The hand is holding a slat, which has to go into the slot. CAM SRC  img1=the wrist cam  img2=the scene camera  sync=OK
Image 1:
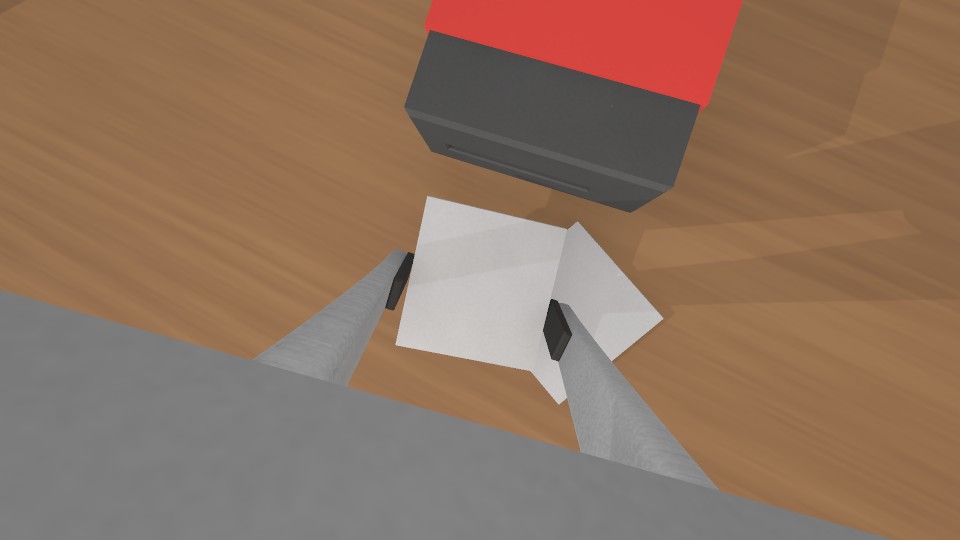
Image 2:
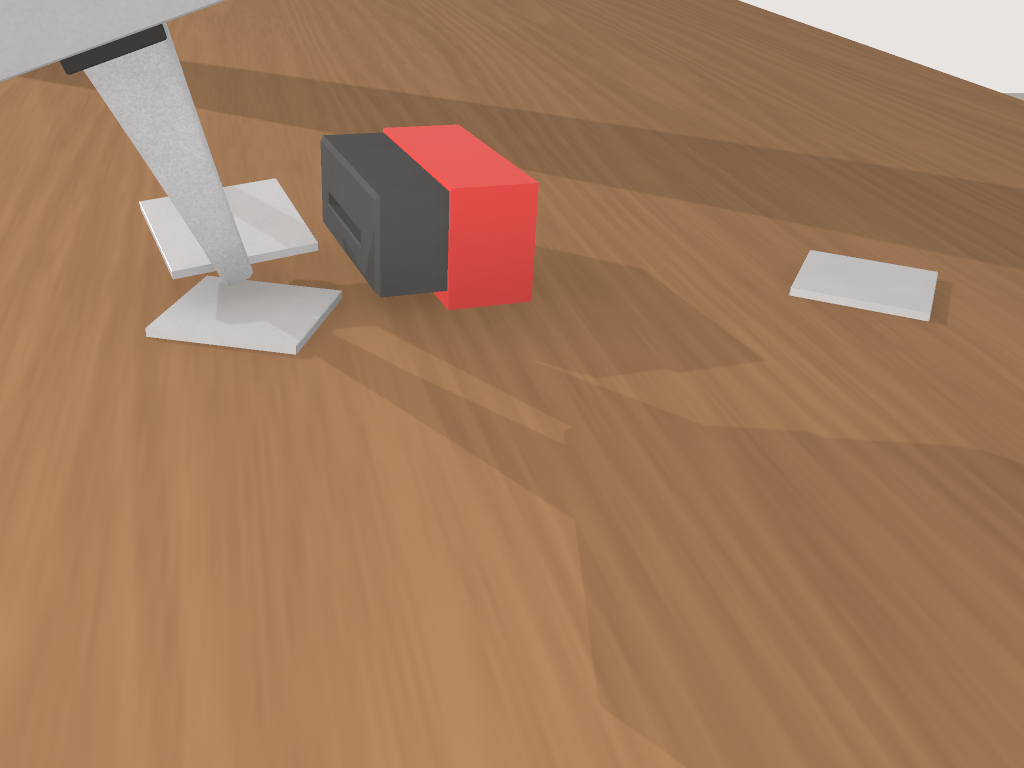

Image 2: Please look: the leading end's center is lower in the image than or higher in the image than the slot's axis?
higher

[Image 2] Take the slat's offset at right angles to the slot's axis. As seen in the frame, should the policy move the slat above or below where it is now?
Below

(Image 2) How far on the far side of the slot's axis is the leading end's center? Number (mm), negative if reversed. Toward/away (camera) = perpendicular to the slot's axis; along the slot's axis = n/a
0

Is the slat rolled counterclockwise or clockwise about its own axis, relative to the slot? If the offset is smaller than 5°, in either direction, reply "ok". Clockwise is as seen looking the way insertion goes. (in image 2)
clockwise

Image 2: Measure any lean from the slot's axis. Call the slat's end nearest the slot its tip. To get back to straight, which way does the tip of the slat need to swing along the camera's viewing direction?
Toward the camera

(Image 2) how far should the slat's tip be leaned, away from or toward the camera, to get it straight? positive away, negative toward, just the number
-3°
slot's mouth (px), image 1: (516, 168)
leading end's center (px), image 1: (498, 212)
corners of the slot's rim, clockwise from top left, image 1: (446, 144), (588, 187), (586, 191), (449, 149)
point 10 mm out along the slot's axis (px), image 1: (505, 202)
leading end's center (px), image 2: (296, 212)
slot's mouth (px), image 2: (343, 217)
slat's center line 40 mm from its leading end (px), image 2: (157, 238)
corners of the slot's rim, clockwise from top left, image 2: (327, 190), (360, 232), (360, 246), (327, 203)
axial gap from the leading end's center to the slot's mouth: 14 mm
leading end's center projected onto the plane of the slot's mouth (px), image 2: (342, 209)
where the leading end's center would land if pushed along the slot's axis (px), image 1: (514, 165)

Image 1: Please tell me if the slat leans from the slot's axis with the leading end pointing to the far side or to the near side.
near side
